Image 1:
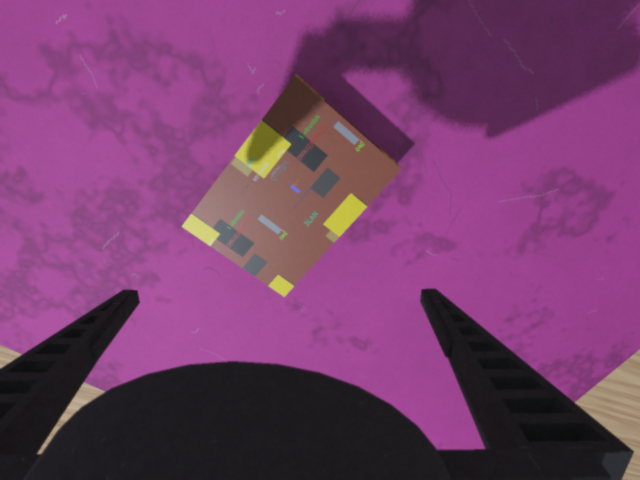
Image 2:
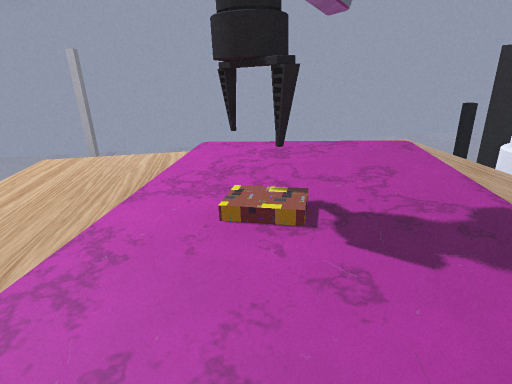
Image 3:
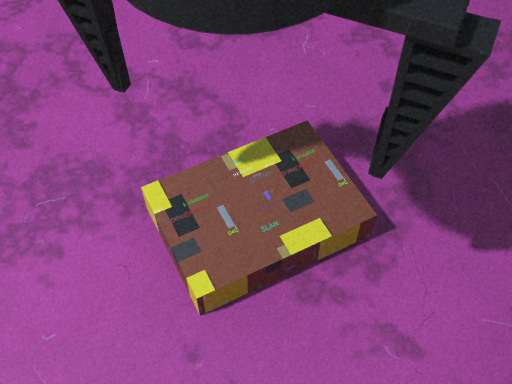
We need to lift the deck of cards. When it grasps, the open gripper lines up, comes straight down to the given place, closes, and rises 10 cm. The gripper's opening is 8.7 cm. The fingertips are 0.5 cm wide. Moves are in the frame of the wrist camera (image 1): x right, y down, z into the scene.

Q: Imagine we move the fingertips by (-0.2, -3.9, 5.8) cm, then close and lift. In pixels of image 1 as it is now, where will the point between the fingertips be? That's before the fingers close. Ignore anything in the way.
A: (288, 192)

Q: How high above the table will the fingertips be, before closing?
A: 0.9 cm

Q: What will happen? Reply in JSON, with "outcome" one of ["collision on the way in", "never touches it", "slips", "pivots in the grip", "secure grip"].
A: {"outcome": "secure grip"}
